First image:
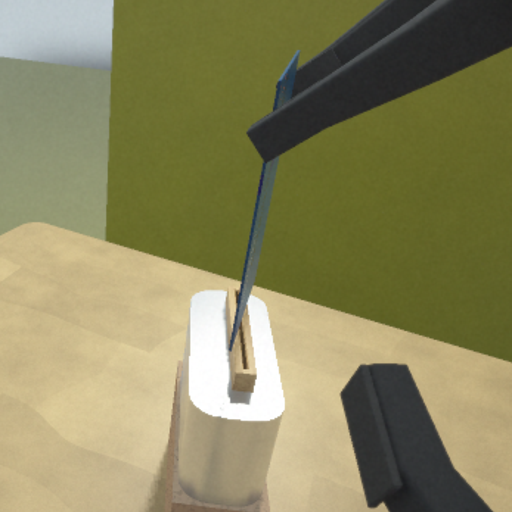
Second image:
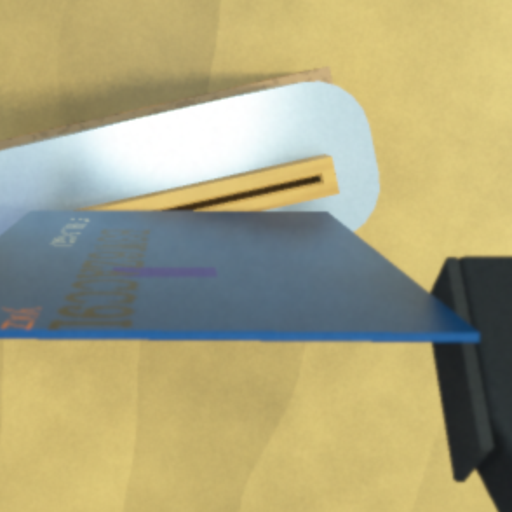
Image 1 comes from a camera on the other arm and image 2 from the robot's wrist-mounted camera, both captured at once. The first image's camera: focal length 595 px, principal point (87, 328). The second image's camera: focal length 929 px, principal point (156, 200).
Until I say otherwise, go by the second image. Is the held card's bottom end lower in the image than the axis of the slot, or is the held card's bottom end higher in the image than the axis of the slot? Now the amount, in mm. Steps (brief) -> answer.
Leading end at (178, 213), slot at (179, 210)
Gap along the axis ≈ 5.8 mm
Pushed straight in, it lands at (178, 209)
Its miss has a component of 0.7 px up in the image
Scale that way ≈ 5.28 px/mm
Offset = 0.7 / 5.28 = 0.1 mm
=> 0.1 mm higher

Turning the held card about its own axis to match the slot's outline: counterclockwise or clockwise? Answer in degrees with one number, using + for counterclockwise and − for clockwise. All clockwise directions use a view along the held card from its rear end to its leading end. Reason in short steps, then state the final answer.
Across its leading end, its midline runs from (39, 212) to (319, 213)
Matched to the slot, that would run from (42, 243) to (316, 182)
So it's rolled about 13° clockwise
=> +13
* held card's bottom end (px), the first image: (242, 312)
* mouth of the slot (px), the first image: (240, 325)
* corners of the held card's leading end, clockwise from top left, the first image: (252, 281), (254, 281), (231, 349), (229, 348)
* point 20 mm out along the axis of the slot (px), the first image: (249, 278)
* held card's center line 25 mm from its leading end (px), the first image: (254, 251)
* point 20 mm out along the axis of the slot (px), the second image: (179, 224)
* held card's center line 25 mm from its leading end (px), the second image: (179, 234)
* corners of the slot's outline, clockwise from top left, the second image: (43, 236), (314, 176), (315, 183), (45, 243)
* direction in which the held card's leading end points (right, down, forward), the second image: [0.02, -0.12, 0.99]
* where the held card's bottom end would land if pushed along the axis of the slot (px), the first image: (240, 325)
